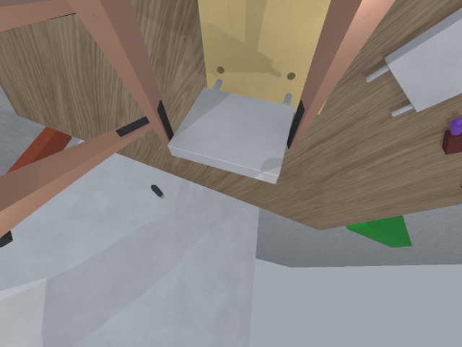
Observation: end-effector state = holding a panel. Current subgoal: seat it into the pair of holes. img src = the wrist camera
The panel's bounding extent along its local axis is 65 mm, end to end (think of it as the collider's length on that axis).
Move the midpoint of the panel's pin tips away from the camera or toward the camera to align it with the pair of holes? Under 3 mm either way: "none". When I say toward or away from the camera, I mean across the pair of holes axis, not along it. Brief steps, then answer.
Leading end at (253, 88), pair of holes at (255, 73)
Gap along the axis ≈ 9.4 mm
Pushed straight in, it lands at (254, 79)
Its miss has a component of 6.5 px away from the camera
Scale that way ≈ 1.37 px/mm
Offset = 6.5 / 1.37 = 4.7 mm
Answer: toward
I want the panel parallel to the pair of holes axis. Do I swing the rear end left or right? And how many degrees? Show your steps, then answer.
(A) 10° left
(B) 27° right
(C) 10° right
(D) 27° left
Leading end at (253, 88)
50 mm back along its center line: (230, 142)
If it were straight, that would be at (245, 145)
The difference has a component of 15.5 px left
At about 1.83 px/mm, that's 15.5 / 1.83 = 8.5 mm
Its rear end leans asin(8.5 / 50) = 10° that way, so its leading end points right
Answer: C
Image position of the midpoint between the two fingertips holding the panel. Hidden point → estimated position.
(231, 144)
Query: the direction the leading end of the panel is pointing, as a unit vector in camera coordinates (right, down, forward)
[0.31, -0.81, 0.49]
